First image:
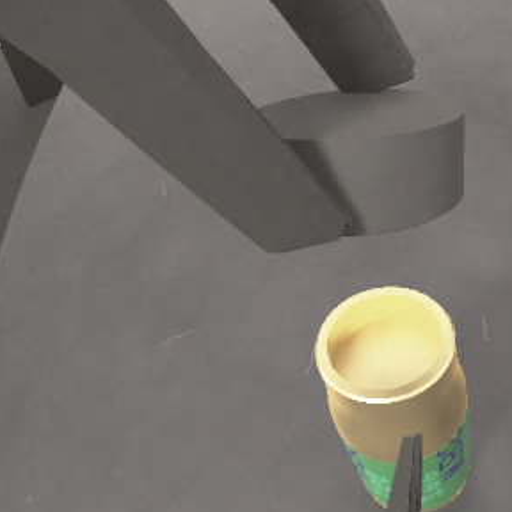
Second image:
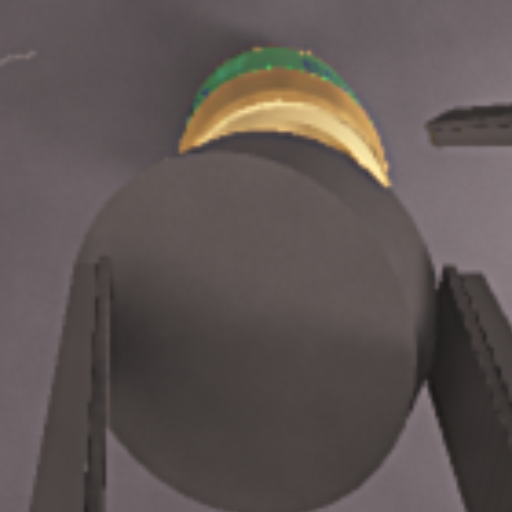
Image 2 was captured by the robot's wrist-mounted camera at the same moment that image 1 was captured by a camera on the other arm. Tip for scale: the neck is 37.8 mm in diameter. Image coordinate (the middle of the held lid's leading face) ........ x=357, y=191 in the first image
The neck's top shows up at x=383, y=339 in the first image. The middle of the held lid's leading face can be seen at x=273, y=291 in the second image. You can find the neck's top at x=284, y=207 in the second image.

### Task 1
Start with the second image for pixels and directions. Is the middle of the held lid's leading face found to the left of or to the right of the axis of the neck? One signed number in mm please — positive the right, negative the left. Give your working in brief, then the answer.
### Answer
Leading end at x=273, y=291, neck at x=284, y=207
Gap along the axis ≈ 47.4 mm
Pushed straight on, it lands at x=267, y=206
Its miss has a component of 17.2 px to the left
Scale that way ≈ 5.67 px/mm
Offset = 17.2 / 5.67 = 3.0 mm
=> -3.0
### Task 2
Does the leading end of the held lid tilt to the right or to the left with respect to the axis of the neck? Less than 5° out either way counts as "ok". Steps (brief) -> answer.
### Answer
Leading end at x=273, y=291
10 mm back along its center line: x=249, y=314
If it were straight, that would be at x=275, y=316
The difference has a component of 25.4 px to the left
At about 8.06 px/mm, that's 25.4 / 8.06 = 3.2 mm
Its tail end leans asin(3.2 / 10) = 19° that way, so its leading end points to the right
=> right
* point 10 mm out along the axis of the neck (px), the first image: x=378, y=315
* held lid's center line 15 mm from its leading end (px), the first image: x=353, y=120
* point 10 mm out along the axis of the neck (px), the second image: x=286, y=222
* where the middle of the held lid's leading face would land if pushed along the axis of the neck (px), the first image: x=387, y=330
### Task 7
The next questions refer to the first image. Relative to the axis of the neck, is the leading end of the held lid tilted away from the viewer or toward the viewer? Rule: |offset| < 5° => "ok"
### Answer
toward
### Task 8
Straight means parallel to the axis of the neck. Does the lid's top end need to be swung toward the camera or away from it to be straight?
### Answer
The top end needs to be swung toward the camera.
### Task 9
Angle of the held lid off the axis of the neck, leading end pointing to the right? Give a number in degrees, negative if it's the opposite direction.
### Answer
-8
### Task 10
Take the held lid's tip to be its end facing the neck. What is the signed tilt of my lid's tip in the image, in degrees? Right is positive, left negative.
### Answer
-8°
